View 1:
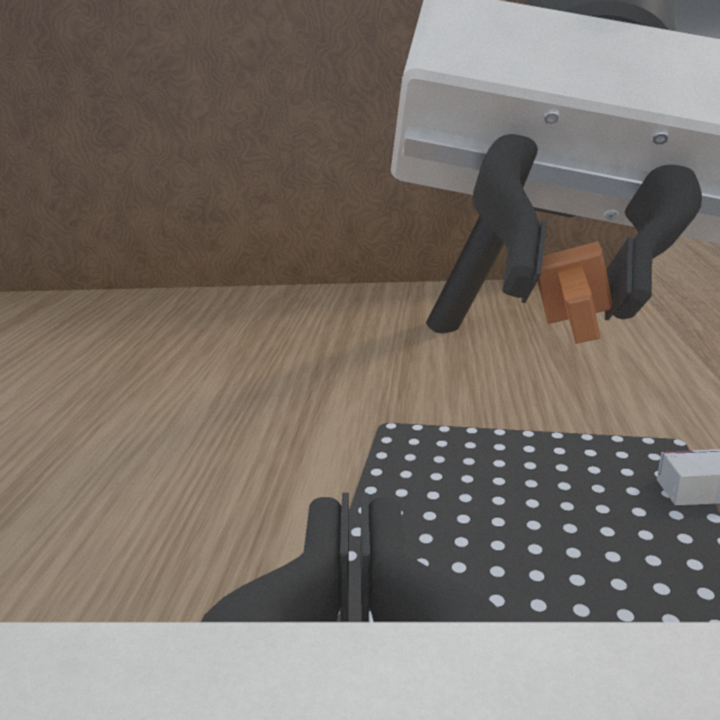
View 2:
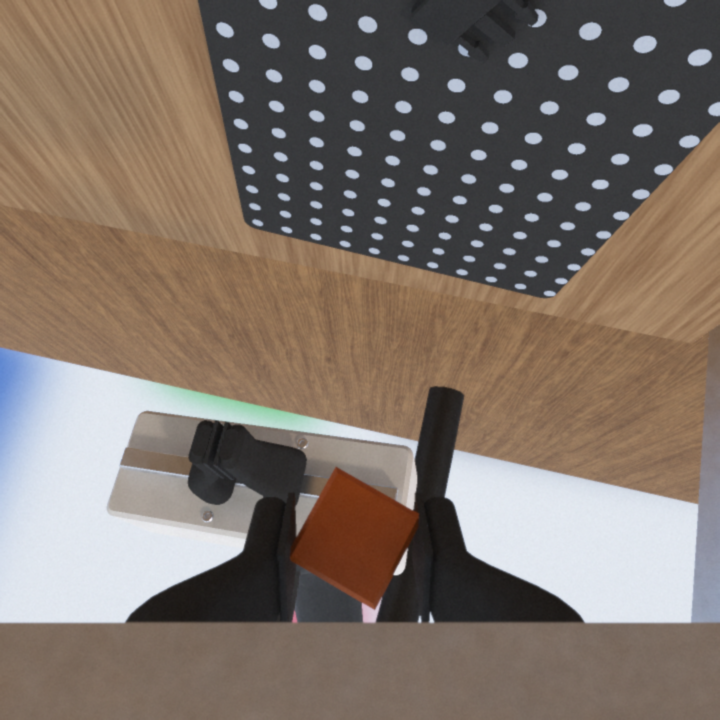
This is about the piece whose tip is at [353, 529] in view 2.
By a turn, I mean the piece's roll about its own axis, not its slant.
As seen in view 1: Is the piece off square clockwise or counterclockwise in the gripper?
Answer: Counterclockwise

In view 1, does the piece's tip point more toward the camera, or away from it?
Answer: Toward
